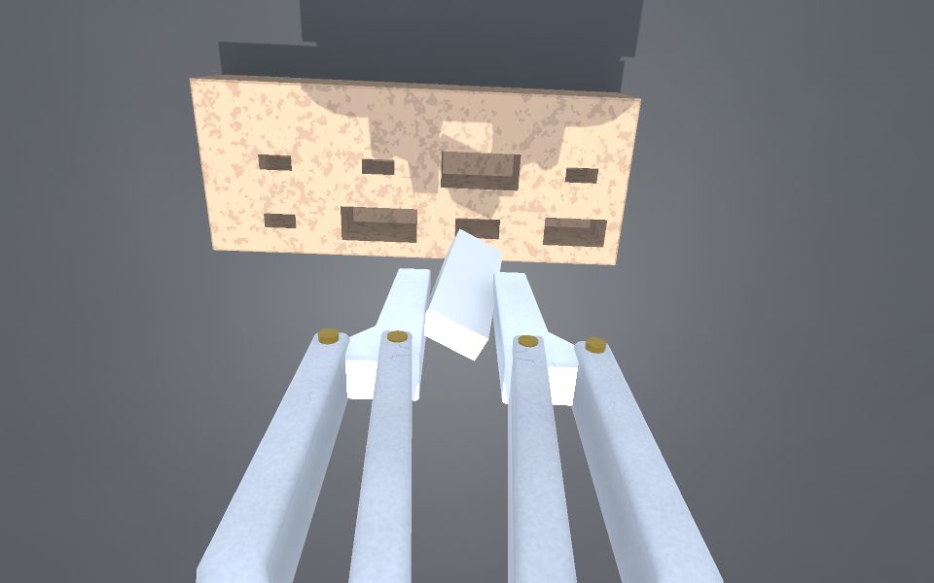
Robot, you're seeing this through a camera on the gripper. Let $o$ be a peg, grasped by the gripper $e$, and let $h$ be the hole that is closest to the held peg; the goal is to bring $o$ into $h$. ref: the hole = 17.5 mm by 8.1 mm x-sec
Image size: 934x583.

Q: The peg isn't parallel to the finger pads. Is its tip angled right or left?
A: Right

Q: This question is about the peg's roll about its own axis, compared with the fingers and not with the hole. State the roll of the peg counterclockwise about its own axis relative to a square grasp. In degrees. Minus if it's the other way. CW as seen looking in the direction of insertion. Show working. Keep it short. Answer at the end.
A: Across its tip, its midline runs from (454, 237) to (497, 260)
Square in the fingers, that would run from (452, 247) to (500, 251)
So it's rolled about 25° clockwise
=> -25

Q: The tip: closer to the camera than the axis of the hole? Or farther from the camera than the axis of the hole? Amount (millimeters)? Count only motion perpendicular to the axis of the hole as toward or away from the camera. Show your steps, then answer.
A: Tip at (476, 249), hole at (477, 228)
Gap along the axis ≈ 28.7 mm
Pushed straight in, it lands at (474, 225)
Its miss has a component of 3.0 px closer to the camera
Scale that way ≈ 2.44 px/mm
Offset = 3.0 / 2.44 = 1.2 mm
=> Closer, 1.2 mm

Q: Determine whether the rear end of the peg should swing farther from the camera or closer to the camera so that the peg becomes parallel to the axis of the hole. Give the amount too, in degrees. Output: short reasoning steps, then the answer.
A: If it were straight, the peg would be seen about 19° from end-on
It's seen about 22° from end-on
Its rear end leans 22 - 19 = 3° farther from the camera, so its tip points closer to the camera
=> Closer, 3°

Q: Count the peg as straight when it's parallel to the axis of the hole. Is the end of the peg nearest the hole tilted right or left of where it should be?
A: right

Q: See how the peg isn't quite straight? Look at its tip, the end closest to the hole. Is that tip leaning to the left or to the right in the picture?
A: Right

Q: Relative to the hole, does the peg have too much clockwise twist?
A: Yes.

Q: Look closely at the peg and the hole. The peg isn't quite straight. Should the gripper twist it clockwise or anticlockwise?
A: anticlockwise
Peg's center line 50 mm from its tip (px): (457, 317)
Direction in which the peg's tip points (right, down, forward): [0.12, -0.43, 0.89]
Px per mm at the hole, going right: 2.5
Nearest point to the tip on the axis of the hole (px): (479, 252)
